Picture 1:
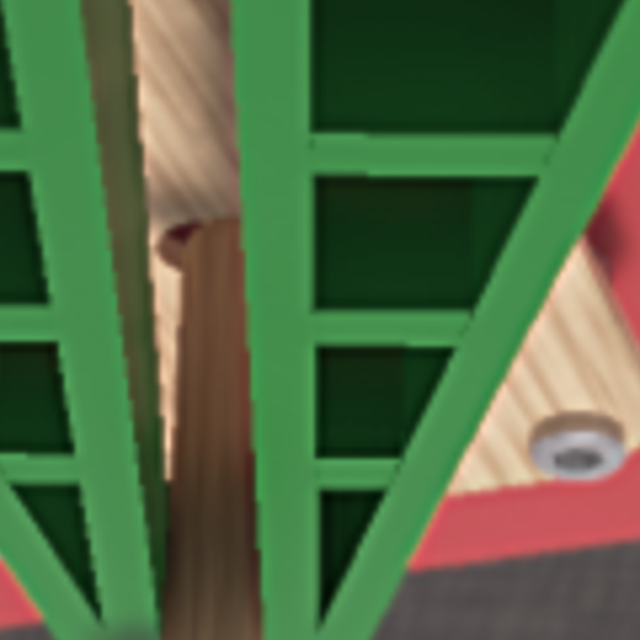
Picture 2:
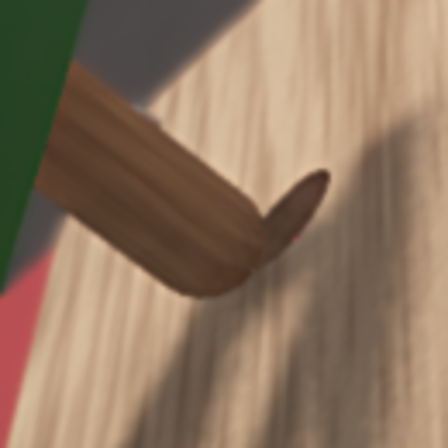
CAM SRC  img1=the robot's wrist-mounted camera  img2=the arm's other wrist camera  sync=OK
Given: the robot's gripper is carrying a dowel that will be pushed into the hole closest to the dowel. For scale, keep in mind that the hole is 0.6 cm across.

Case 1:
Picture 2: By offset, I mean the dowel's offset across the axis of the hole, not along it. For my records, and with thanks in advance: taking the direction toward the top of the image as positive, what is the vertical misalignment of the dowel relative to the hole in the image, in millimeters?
-3 mm
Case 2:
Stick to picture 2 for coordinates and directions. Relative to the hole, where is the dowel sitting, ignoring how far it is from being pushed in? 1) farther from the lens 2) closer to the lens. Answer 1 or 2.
2
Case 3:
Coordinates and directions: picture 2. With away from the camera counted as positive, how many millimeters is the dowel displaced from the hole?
-1 mm
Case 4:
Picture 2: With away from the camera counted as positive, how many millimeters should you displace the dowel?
1 mm
